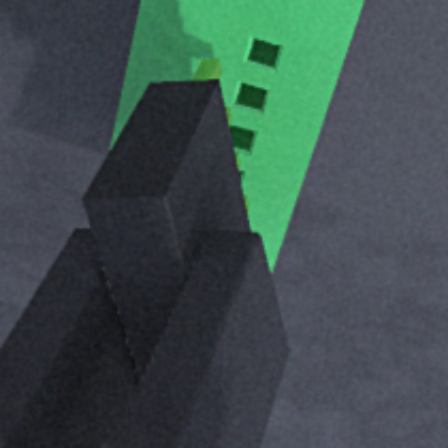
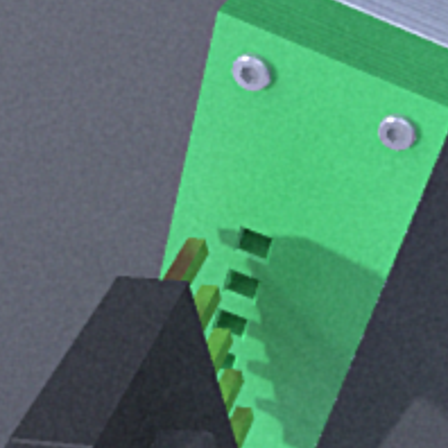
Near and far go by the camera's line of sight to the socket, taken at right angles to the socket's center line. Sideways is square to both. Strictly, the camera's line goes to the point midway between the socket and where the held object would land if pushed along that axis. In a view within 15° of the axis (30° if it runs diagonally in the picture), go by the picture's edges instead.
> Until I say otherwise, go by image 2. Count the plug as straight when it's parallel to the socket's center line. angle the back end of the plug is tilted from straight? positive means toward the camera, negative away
-1.5°
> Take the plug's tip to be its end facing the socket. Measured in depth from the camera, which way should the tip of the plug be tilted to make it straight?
Away from the camera
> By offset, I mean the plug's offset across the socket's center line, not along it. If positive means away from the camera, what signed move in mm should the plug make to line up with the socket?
+1.3 mm
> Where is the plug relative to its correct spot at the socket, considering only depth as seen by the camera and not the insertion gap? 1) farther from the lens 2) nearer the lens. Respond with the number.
2
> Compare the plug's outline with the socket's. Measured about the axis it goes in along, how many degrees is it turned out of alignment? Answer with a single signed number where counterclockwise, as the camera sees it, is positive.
+22.9 degrees
